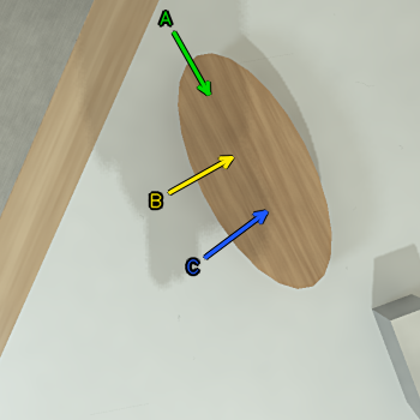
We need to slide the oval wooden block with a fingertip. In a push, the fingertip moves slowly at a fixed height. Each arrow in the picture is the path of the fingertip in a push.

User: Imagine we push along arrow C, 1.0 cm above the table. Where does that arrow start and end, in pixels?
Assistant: From (205, 257) to (265, 212)

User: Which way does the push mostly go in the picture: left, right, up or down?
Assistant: right

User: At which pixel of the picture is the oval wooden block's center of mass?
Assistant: (252, 170)

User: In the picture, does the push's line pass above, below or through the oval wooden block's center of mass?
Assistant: Below it

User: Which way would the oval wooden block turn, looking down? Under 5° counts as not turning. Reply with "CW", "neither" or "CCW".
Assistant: CCW
